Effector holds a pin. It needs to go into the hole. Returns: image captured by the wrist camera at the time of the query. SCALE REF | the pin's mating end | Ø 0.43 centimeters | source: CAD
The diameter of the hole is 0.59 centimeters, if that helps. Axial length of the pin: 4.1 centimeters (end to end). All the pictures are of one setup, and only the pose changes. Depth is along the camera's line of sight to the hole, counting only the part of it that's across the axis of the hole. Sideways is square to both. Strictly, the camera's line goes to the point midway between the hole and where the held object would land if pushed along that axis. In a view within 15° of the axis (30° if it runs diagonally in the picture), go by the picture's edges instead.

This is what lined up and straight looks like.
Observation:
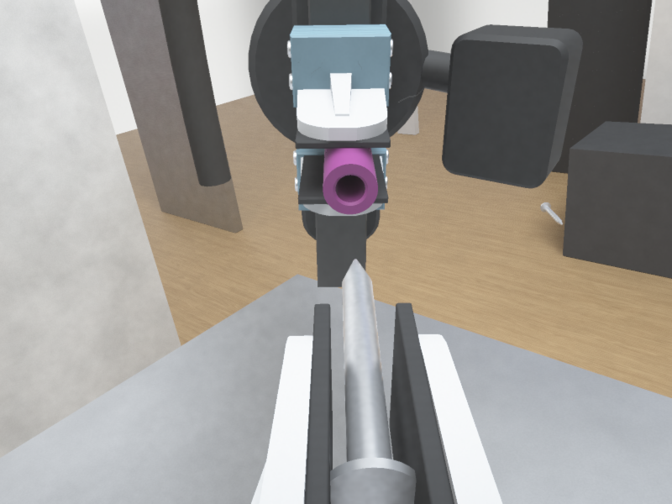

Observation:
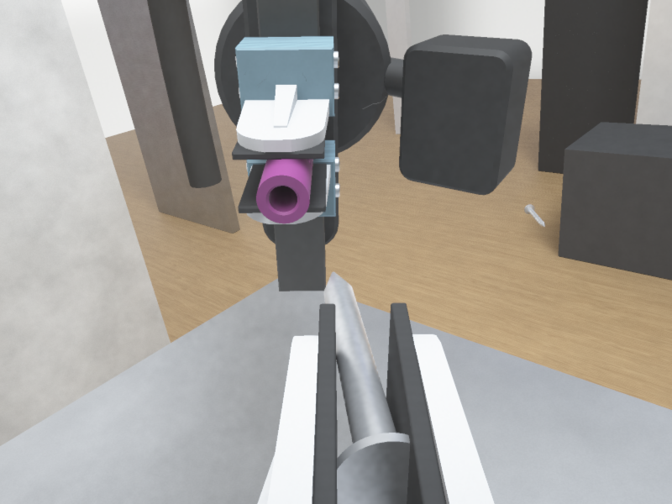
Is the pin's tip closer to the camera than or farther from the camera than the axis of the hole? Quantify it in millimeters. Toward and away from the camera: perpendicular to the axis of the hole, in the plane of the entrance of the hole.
closer, 2.1 mm
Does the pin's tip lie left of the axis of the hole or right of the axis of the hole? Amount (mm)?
right, 10.0 mm
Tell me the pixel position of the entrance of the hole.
[282, 200]

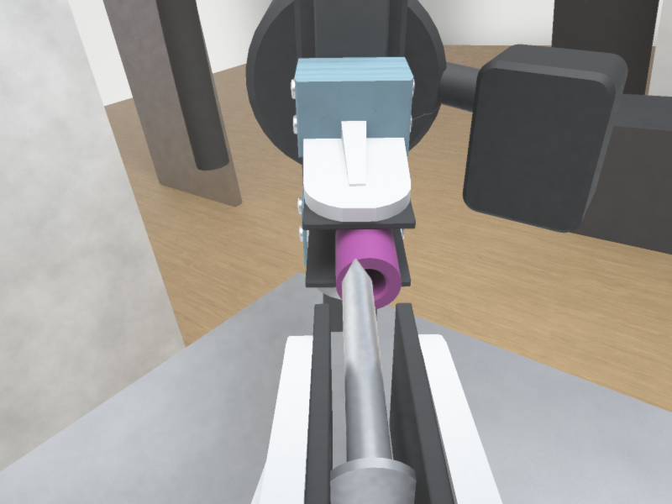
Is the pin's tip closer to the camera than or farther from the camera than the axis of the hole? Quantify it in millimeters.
closer, 7.1 mm
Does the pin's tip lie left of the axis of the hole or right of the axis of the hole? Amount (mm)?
left, 1.8 mm
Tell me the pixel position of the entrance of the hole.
[368, 285]

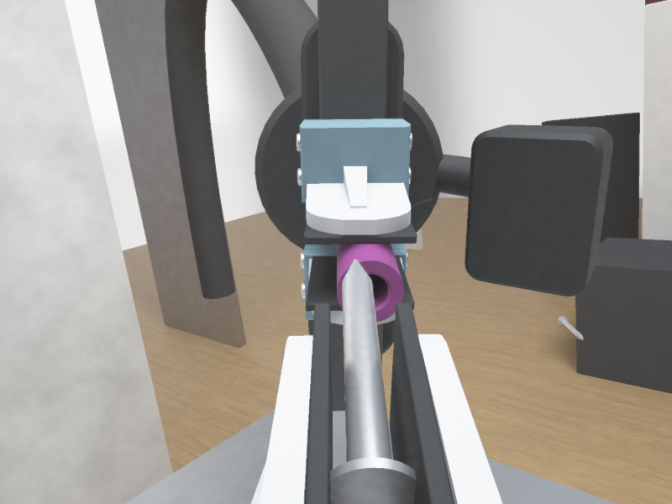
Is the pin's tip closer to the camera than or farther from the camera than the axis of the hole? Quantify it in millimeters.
closer, 6.3 mm
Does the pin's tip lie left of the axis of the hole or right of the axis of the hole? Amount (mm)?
left, 1.7 mm
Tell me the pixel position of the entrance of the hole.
[370, 292]

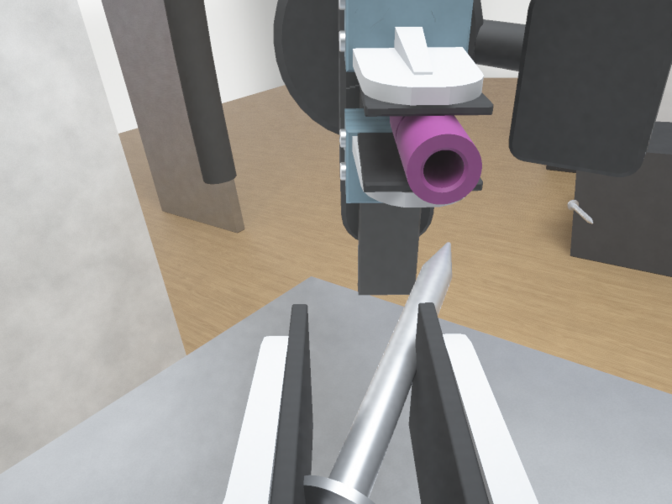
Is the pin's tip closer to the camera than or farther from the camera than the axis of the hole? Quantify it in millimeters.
farther, 8.6 mm
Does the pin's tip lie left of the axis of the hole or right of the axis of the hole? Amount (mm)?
left, 3.4 mm
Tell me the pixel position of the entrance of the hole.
[444, 170]

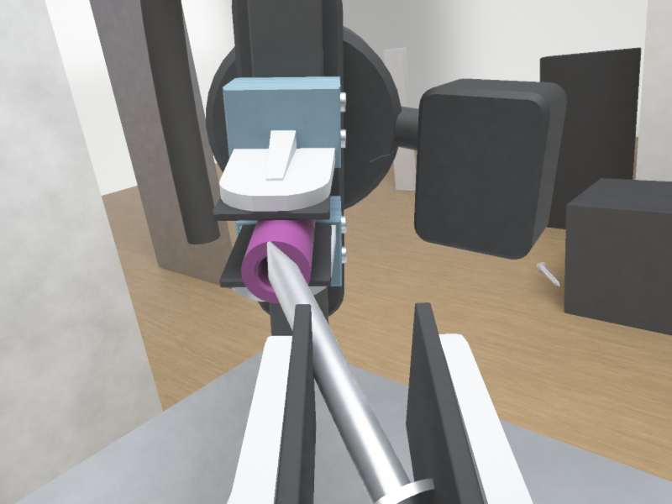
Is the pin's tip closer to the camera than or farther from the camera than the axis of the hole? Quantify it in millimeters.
closer, 6.3 mm
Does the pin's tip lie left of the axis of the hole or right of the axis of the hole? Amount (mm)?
left, 2.0 mm
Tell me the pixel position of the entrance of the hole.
[276, 273]

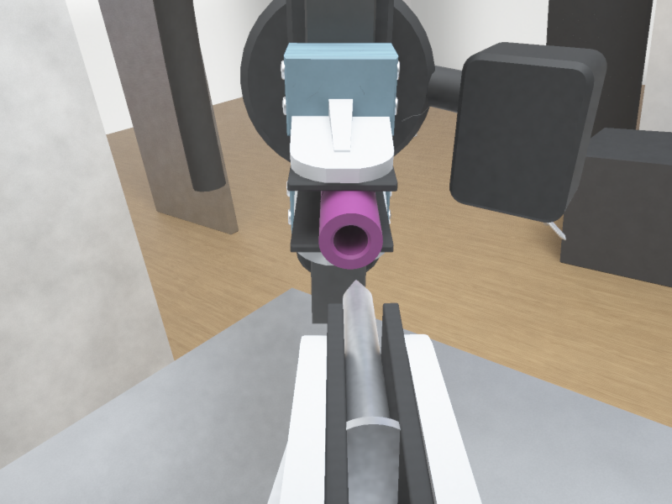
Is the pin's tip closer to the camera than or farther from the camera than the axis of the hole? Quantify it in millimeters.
farther, 2.4 mm
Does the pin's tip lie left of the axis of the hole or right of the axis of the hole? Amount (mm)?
right, 0.4 mm
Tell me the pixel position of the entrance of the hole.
[350, 242]
